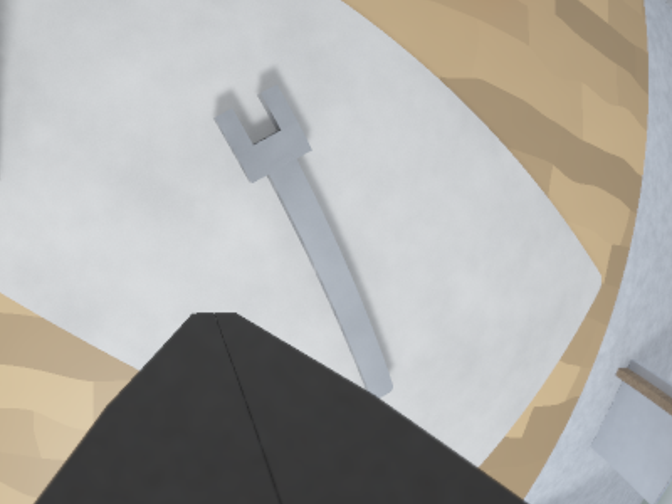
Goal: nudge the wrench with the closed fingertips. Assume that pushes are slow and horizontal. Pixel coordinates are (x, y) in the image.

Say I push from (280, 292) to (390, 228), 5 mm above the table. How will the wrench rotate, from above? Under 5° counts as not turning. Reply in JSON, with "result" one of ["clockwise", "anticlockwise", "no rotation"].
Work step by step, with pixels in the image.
In the image, it goes mostly right.
The center of mass is at (322, 250).
The push's line passes below the center of mass.
Pushing right, below the center of mass, turns it counterclockwise.
Answer: {"result": "anticlockwise"}
